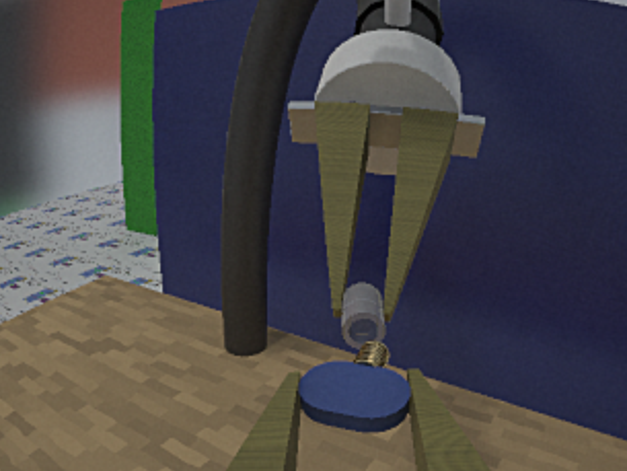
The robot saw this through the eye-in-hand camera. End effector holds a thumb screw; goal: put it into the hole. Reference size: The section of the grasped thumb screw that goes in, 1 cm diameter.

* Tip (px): (375, 352)
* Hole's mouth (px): (363, 331)
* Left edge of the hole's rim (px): (348, 332)
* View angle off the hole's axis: 31°
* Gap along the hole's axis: 13.4 mm
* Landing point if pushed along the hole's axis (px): (373, 330)
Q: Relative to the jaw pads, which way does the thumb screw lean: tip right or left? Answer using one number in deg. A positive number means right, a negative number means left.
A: +19
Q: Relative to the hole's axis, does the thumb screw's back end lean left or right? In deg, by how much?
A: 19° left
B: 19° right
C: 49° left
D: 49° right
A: A
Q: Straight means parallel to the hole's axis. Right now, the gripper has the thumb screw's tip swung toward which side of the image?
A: Right
